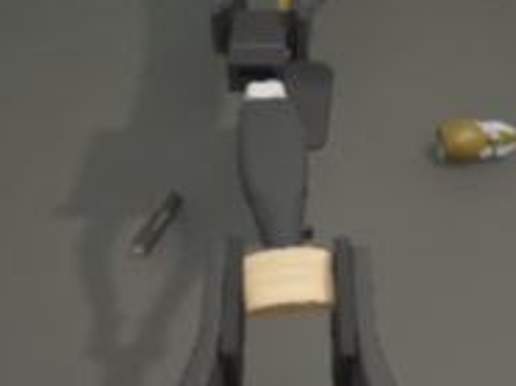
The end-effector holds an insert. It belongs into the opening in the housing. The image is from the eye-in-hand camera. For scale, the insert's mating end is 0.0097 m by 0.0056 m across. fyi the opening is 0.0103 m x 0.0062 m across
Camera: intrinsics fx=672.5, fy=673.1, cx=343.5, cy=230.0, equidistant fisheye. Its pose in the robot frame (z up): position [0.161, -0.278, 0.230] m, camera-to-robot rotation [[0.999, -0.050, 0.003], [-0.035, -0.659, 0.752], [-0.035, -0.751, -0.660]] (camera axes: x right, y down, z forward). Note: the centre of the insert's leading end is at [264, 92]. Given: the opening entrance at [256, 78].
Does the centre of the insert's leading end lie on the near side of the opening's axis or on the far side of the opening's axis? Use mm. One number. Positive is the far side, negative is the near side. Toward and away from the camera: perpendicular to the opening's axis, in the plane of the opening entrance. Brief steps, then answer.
Tip at [264, 92], opening at [256, 78]
Gap along the axis ≈ 5.6 mm
Pushed straight in, it lands at [265, 76]
Its miss has a component of 2.4 px to the near side
Scale that way ≈ 3.51 px/mm
Offset = 2.4 / 3.51 = 0.7 mm
=> -0.7

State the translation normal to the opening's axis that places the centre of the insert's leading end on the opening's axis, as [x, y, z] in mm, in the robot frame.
[-2.2, 0.0, -0.3]

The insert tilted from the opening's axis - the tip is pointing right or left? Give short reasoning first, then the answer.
Tip at [264, 92]
50 mm back along its center line: [288, 281]
If it were straight, that would be at [253, 281]
The difference has a component of 35.2 px right
At about 5.95 px/mm, that's 35.2 / 5.95 = 5.9 mm
Its tail end leans asin(5.9 / 50) = 7° that way, so its tip points left
=> Left

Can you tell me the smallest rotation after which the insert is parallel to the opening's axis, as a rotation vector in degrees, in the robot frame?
[-1, 1, -7]

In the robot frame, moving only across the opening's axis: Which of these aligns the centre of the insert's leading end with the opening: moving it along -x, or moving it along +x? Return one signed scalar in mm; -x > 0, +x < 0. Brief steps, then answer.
Move right ≈ -2.1 mm, along [0.98, 0.03, -0.17]
Move to the far side ≈ 0.7 mm, along [-0.18, 0.16, -0.97]
x: -2.1 × 0.98 + 0.7 × -0.18 = -2.2 mm
=> 2.2

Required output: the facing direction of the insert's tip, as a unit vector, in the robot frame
[-0.12, 0.98, 0.18]

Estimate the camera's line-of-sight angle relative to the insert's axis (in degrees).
39

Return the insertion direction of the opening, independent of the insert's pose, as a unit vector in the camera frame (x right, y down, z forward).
[-0.04, -0.77, 0.63]

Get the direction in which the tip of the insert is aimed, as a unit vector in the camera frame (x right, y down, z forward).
[-0.16, -0.77, 0.62]

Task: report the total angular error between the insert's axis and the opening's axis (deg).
7
